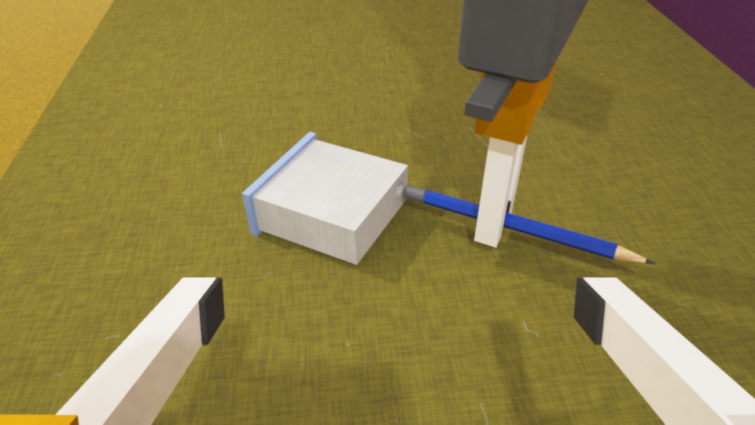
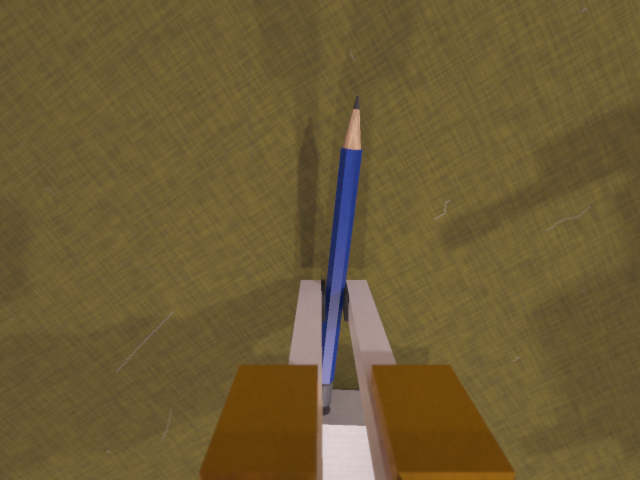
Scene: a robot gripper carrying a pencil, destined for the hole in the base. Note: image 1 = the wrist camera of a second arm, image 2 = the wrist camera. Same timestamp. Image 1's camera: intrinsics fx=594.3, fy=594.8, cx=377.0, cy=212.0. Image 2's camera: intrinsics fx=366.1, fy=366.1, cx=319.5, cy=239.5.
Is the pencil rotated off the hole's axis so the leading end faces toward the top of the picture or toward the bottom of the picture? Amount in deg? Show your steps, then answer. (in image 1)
Leading end at (405, 190)
50 mm back along its center line: (488, 215)
If it were straight, that would be at (490, 215)
The difference has a component of 0.4 px toward the top of the picture
At about 1.88 px/mm, that's 0.4 / 1.88 = 0.2 mm
Its tail end leans asin(0.2 / 50) = 0° that way
Answer: 0°

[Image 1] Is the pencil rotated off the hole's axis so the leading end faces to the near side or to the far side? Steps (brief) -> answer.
If it were straight, the pencil would be seen about 71° from end-on
It's seen about 66° from end-on
Its tail end leans 71 - 66 = 5° to the near side, so its leading end points to the far side
Answer: far side

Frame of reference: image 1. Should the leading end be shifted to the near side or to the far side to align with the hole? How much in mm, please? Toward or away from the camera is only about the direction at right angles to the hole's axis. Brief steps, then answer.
Image 1: leading end at (405, 190), hole at (399, 189)
Image 2: leading end at (322, 402), hole at (321, 409)
Let g be the gap along the axis, d the offset away from image 1's camera, and s the offset downward in image 1
s ≈ 0.0 mm
In image 1 it looks 3.7 mm out along the axis: 0.94 g + 0.34 d = 3.7
In image 2 it looks 0.1 mm across the axis (right is positive): -0.77 d + 0.63 s = 0.1
Solving: g = 4.0 mm, d = -0.1 mm
Answer: 0.1 mm to the far side
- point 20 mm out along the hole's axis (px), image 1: (431, 198)
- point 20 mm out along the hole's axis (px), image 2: (323, 372)
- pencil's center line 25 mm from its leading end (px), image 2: (327, 357)
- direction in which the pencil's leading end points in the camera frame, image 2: [-0.09, 0.94, 0.32]
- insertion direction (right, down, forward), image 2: [-0.03, 0.96, 0.27]
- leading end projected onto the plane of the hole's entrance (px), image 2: (321, 409)
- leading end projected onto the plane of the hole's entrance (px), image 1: (399, 189)
